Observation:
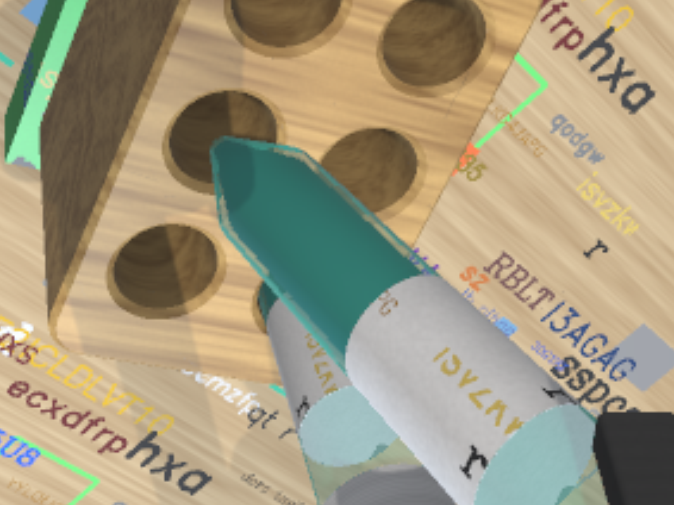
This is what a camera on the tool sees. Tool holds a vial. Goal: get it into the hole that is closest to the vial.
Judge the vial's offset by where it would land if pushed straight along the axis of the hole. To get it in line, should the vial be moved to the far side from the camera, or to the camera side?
To the far side from the camera, 2.1 mm.
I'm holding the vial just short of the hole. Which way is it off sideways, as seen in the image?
Left.
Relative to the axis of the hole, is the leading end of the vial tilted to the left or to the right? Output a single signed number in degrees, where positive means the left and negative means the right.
17.5
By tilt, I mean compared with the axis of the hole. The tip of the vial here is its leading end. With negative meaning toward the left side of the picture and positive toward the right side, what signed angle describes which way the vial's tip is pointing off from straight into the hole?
-17.5°
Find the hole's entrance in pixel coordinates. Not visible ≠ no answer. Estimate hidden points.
[225, 142]
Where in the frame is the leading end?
[222, 148]
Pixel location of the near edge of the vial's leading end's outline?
[219, 137]
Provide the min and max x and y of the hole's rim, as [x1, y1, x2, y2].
[170, 95, 279, 188]
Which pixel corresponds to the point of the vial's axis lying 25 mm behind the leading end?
[301, 230]
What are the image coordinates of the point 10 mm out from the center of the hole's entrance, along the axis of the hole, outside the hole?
[236, 177]
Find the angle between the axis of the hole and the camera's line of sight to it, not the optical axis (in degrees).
34.8 degrees
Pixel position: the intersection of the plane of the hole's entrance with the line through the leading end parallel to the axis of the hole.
[217, 134]
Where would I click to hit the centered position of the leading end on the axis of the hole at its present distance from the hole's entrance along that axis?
[229, 157]
